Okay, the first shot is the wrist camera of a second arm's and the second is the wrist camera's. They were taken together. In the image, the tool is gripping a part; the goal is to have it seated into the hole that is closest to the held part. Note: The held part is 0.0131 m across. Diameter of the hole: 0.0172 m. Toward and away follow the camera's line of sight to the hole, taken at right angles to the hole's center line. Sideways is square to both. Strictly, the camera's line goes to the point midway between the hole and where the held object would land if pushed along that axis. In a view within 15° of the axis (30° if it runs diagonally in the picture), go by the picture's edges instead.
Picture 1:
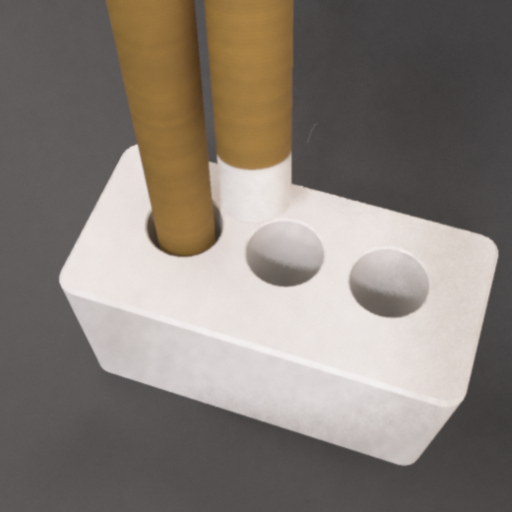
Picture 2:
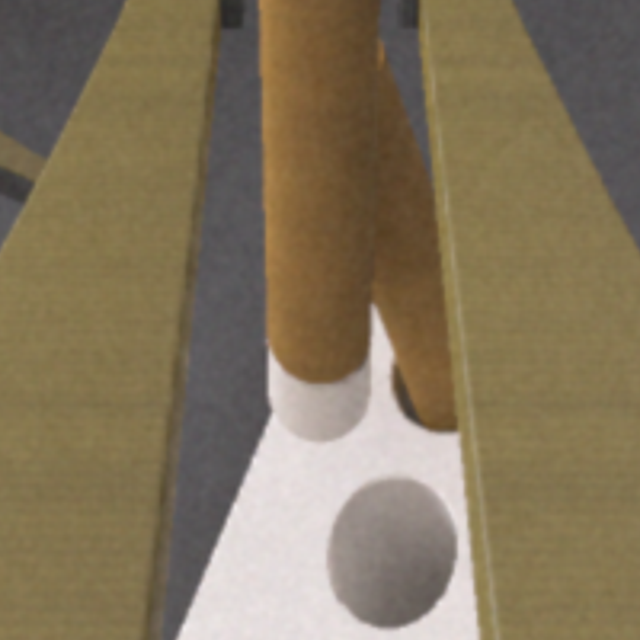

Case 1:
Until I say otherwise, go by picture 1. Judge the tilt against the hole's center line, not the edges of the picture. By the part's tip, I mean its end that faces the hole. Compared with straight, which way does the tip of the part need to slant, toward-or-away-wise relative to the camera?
Away from the camera
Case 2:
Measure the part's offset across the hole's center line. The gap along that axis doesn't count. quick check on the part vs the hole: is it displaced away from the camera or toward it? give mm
toward the camera, 4.5 mm
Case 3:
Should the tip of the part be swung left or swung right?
It should be swung left.
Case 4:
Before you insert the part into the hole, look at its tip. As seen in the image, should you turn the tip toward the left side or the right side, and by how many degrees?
The left side, 3 degrees
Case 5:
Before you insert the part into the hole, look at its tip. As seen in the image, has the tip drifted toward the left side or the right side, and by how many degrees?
The right side, 3 degrees
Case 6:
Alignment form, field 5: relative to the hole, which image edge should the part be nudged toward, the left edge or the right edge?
Right edge
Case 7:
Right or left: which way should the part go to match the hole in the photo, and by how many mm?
Right, 6.2 mm
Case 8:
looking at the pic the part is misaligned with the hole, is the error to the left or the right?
to the left
